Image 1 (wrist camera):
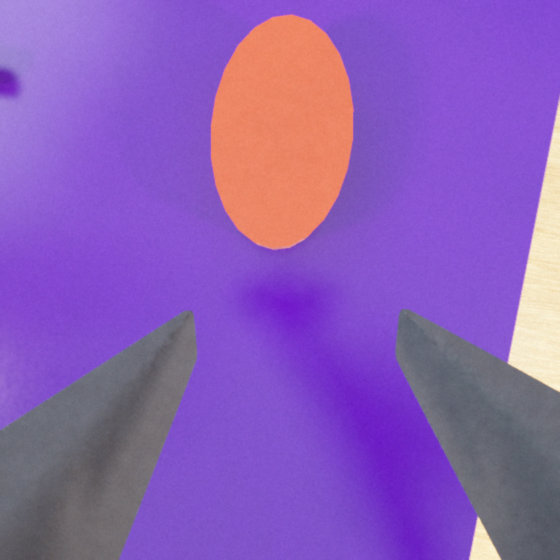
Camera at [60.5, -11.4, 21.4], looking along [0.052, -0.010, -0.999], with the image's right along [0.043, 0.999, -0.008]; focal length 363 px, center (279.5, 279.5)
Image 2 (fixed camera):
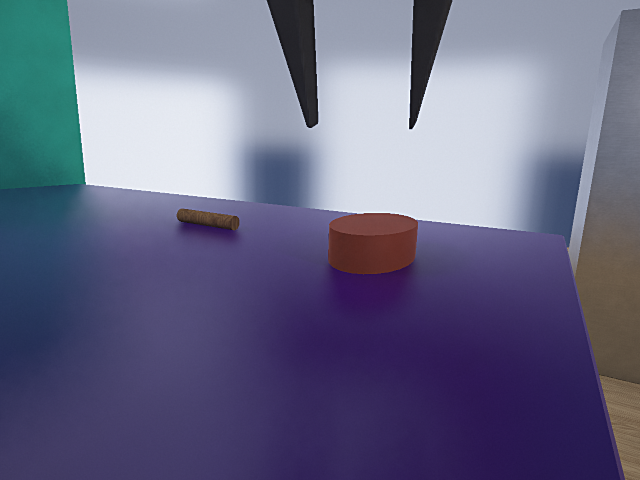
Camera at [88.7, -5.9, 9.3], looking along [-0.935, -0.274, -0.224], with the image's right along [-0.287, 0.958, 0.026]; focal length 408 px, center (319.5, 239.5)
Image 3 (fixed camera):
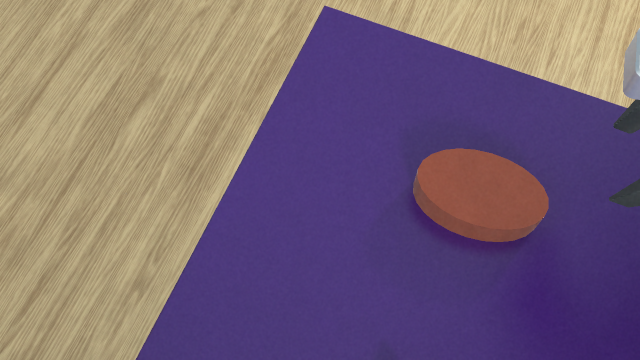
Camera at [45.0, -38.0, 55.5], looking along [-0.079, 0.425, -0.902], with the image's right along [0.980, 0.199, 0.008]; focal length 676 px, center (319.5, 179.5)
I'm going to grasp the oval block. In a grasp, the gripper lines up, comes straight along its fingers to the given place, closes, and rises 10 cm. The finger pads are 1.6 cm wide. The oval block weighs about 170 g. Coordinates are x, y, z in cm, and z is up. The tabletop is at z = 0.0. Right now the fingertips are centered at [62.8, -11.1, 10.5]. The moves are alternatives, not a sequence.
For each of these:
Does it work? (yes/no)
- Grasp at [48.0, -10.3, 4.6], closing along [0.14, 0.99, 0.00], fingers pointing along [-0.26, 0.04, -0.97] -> no
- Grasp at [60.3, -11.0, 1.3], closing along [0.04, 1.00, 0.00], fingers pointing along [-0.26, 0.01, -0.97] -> no
